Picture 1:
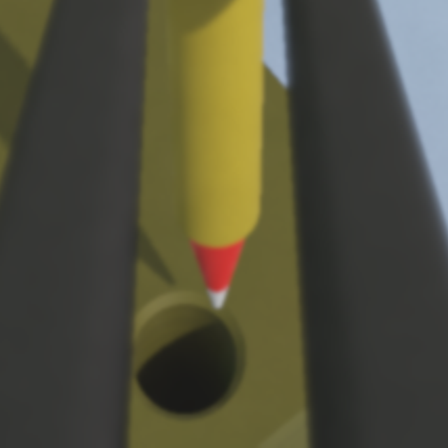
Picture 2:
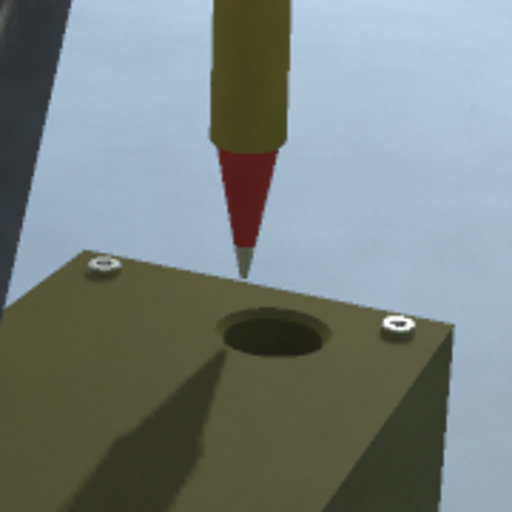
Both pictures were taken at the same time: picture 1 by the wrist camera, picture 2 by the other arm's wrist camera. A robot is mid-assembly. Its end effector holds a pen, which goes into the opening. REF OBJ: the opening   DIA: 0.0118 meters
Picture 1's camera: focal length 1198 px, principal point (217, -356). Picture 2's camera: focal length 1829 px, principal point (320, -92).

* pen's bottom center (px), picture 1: (217, 304)
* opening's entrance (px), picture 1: (185, 352)
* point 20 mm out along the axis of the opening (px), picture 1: (190, 257)
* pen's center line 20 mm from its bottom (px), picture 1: (216, 191)
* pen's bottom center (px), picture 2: (243, 277)
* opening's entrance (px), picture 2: (273, 331)
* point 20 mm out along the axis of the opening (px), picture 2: (283, 170)
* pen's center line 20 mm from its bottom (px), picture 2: (248, 119)
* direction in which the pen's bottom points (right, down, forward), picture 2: [-0.04, 0.96, 0.27]
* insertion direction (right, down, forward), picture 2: [-0.06, 0.98, 0.20]
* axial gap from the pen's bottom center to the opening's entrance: 6.0 mm
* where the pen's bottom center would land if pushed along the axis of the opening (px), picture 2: (241, 324)
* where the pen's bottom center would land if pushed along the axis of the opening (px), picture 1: (214, 331)

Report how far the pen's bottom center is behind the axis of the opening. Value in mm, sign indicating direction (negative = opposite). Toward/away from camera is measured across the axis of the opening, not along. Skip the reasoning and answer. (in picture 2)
1.4

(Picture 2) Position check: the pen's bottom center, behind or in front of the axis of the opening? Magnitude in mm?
1.4 mm behind

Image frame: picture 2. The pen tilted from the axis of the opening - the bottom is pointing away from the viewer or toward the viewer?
away

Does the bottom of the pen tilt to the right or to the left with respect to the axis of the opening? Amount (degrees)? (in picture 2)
1° right
